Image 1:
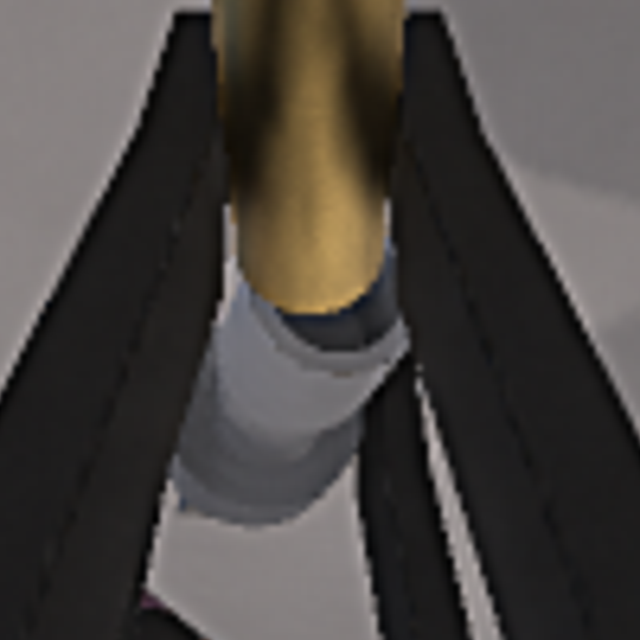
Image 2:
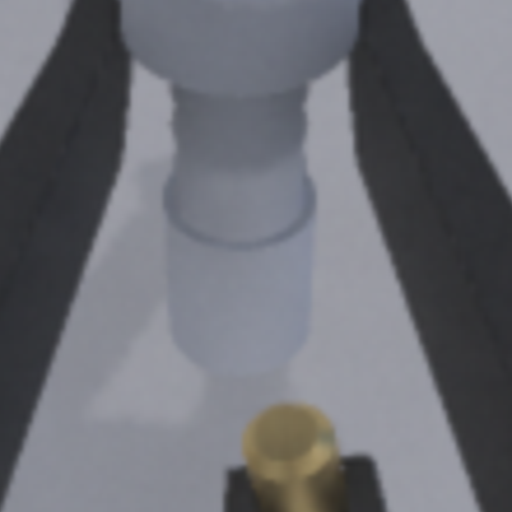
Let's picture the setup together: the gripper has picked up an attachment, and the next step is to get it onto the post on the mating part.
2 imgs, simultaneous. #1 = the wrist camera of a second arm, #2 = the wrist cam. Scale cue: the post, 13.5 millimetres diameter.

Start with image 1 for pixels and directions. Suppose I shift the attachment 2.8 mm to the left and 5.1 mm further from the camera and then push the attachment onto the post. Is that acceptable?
No. That move goes the wrong way. Swing the attachment's back end 10° to the right and 4° nearer to the camera, pivoting on its leading end. Shift the attachment 2.8 mm to the left and 5.1 mm nearer to the camera. Then push it straight on.
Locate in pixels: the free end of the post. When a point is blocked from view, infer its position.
(309, 253)
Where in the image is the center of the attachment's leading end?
(337, 288)
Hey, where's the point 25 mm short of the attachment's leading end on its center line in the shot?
(296, 358)
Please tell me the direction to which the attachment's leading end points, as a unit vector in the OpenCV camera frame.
[0.18, -0.43, -0.88]
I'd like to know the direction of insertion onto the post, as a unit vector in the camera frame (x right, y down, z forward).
[0.00, -0.50, -0.87]
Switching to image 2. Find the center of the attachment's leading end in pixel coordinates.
(239, 323)
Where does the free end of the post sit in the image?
(285, 433)
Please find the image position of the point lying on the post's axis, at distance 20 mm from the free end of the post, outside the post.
(262, 352)
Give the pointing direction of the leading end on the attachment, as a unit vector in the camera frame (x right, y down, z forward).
[-0.02, 0.82, 0.57]
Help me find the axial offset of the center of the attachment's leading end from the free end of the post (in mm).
20.2
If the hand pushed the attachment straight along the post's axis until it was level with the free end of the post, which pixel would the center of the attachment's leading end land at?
(264, 406)
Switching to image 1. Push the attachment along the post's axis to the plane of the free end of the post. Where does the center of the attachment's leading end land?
(340, 203)
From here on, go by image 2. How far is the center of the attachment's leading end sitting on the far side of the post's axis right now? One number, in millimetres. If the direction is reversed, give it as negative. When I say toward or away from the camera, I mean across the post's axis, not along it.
5.5
